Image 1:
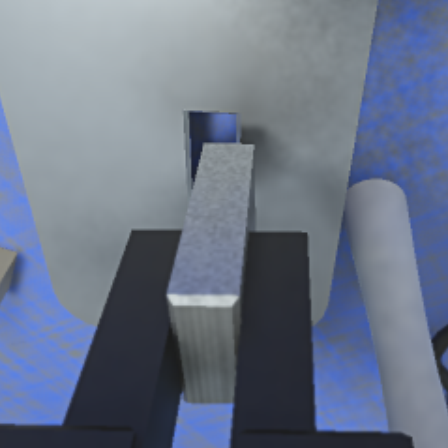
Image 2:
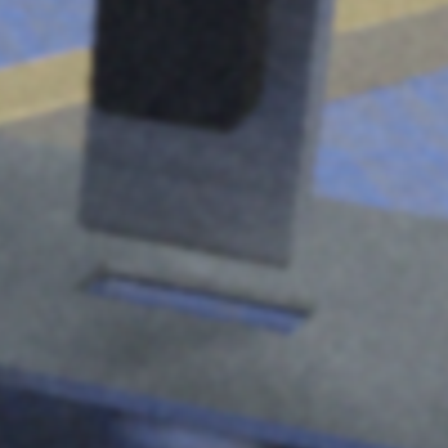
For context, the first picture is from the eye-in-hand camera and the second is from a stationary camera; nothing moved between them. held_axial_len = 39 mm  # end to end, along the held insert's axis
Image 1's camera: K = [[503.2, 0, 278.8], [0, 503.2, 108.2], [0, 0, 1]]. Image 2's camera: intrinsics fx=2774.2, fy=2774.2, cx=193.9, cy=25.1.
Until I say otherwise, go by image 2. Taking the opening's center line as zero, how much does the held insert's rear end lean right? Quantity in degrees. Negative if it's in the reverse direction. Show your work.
Leading end at (191, 239)
10 mm back along its center line: (200, 159)
If it were straight, that would be at (199, 159)
The difference has a component of 1.3 px right
At about 8.45 px/mm, that's 1.3 / 8.45 = 0.2 mm
Its rear end leans asin(0.2 / 10) = 1° that way, so its leading end points left
Answer: 1

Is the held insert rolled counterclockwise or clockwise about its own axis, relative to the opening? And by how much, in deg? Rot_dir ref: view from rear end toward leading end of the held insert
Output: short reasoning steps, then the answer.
Across its leading end, its midline runs from (95, 220) to (289, 258)
Matched to the opening, that would run from (97, 218) to (288, 259)
So it's rolled about 3° counterclockwise
Answer: counterclockwise, 3°

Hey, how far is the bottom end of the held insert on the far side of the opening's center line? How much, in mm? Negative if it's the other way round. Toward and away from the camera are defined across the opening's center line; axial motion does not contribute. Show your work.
Image 2: leading end at (191, 239), opening at (197, 296)
Image 1: leading end at (232, 190), opening at (212, 163)
Let g be the gap along the axis, d the offset away from image 2's camera, and s the offset to the right in image 2
s ≈ -1.4 mm
In image 2 it looks 6.7 mm out along the axis: 0.93 g + 0.36 d = 6.7
In image 1 it looks 5.2 mm across the axis (right is positive): -0.89 d - 0.45 s = 5.2
Solving: g = 9.2 mm, d = -5.1 mm
Answer: -5.1
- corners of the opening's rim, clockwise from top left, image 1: (187, 114), (236, 116), (235, 207), (192, 205)
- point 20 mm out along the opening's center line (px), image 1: (199, 226)
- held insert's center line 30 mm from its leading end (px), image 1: (215, 310)
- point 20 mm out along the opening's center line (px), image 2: (212, 140)
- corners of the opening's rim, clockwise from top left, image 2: (81, 289), (110, 262), (313, 303), (289, 331)
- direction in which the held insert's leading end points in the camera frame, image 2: [-0.10, 0.96, 0.27]
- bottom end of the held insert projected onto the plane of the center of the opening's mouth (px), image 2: (185, 310)
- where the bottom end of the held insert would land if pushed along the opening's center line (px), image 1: (235, 164)
